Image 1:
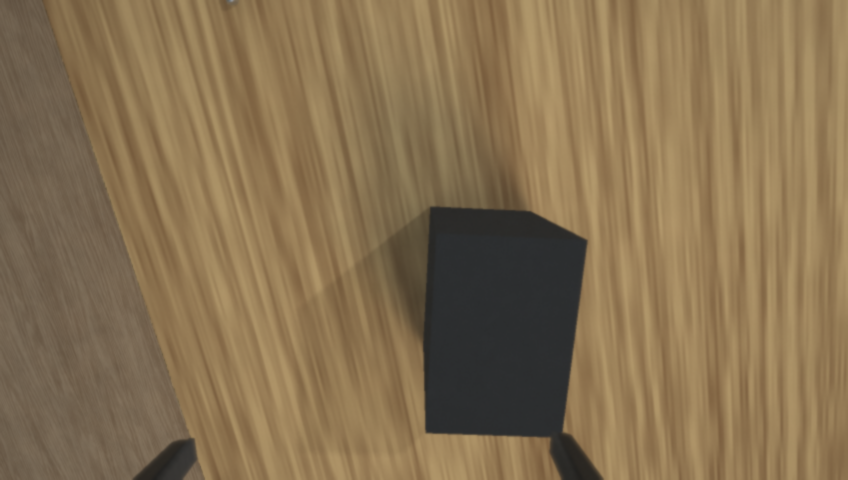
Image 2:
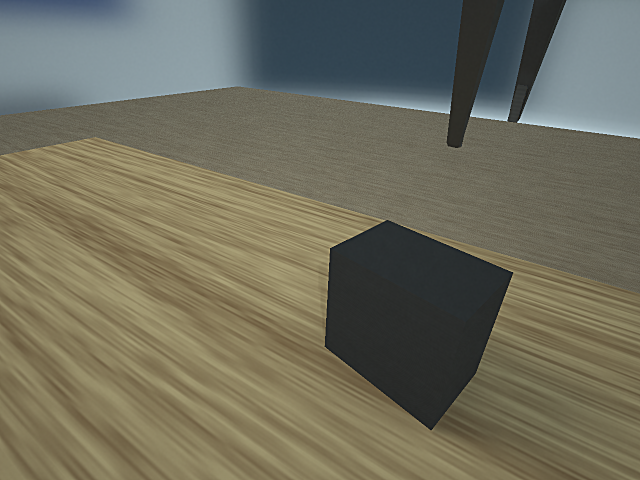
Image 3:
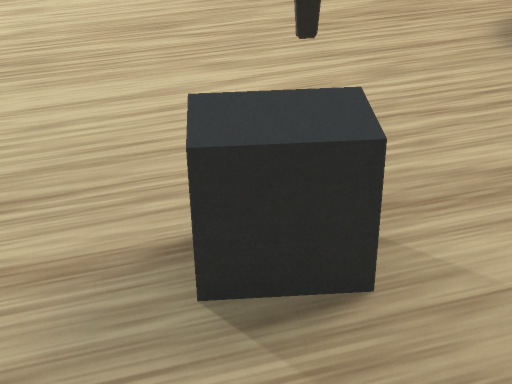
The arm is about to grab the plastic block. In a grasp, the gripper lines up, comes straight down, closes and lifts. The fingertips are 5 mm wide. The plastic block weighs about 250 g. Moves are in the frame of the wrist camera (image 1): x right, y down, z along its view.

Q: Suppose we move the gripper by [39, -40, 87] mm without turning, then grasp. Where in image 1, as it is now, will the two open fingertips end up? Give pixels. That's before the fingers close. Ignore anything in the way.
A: [403, 247] and [579, 245]

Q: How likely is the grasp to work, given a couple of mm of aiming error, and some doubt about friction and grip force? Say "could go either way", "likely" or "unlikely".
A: likely

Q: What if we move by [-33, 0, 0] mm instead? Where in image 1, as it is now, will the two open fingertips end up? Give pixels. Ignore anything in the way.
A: [38, 447] and [393, 441]

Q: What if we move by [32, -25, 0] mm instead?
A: [349, 328] and [701, 323]

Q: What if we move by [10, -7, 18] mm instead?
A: [274, 384] and [567, 379]

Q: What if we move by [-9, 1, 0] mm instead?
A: [152, 450] and [505, 444]
